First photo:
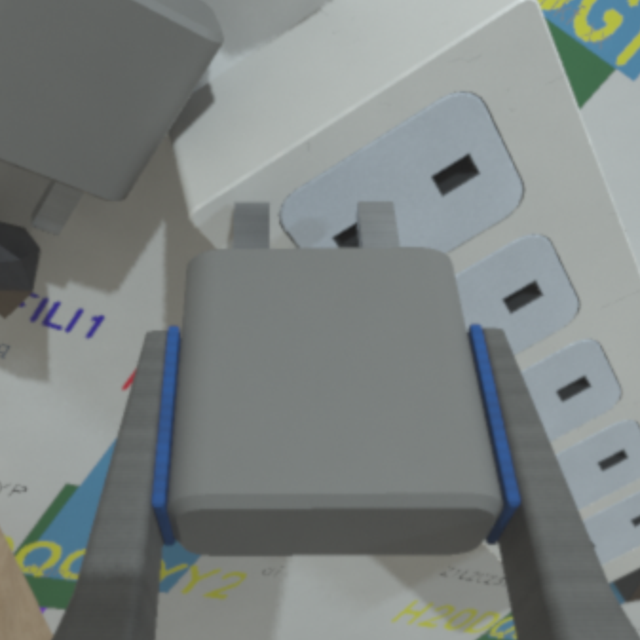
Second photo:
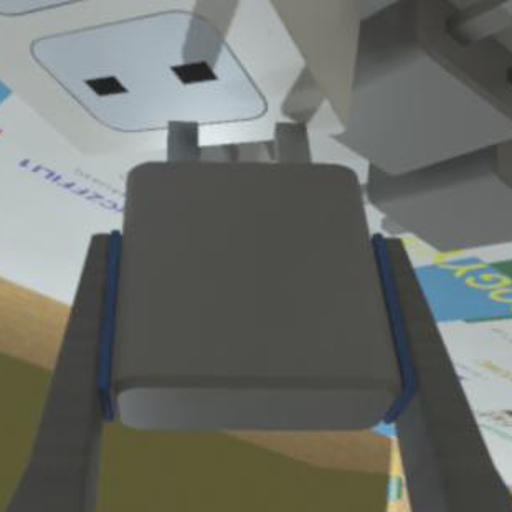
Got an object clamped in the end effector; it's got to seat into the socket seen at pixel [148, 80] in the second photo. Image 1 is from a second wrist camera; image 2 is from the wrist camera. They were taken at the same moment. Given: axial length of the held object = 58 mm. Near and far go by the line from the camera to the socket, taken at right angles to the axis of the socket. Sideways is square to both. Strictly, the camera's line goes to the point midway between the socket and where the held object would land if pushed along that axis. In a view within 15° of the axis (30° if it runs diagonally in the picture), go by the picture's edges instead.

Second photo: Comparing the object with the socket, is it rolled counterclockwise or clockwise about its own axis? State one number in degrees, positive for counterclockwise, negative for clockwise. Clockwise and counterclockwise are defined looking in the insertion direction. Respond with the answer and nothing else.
-29

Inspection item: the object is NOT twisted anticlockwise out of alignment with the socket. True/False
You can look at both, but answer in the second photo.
True

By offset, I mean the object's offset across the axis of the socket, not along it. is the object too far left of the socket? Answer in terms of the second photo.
no

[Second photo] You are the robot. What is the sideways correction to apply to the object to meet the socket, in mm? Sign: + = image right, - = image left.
-20.0 mm
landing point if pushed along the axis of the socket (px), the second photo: (239, 113)

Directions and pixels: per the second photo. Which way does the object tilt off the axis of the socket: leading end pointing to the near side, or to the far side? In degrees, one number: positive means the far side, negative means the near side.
13

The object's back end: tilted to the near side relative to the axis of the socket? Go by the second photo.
yes
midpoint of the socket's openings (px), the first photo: (405, 205)
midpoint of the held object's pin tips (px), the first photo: (313, 207)

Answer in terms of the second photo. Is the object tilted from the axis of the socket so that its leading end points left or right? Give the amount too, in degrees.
11° left
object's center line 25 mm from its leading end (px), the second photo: (242, 227)
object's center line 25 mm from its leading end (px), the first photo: (320, 323)
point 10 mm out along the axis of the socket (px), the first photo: (425, 237)
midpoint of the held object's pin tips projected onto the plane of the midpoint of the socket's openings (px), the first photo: (308, 196)
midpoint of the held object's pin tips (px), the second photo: (236, 126)
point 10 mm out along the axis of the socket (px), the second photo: (135, 120)

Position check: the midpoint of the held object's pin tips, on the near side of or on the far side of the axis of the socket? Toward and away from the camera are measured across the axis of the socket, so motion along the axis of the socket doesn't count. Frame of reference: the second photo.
far side
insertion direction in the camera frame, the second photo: [0.22, -0.84, 0.50]
